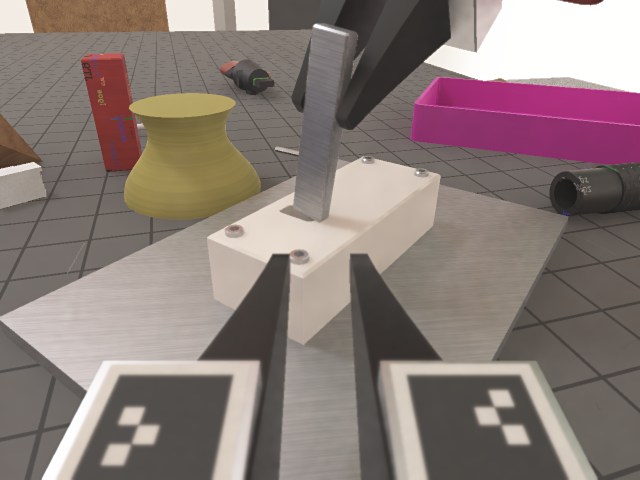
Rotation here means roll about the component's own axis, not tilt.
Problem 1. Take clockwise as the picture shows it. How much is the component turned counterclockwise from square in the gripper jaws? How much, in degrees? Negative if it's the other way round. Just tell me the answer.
-2
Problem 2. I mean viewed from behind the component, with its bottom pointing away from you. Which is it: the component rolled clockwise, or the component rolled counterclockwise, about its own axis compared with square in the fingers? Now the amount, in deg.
2° clockwise
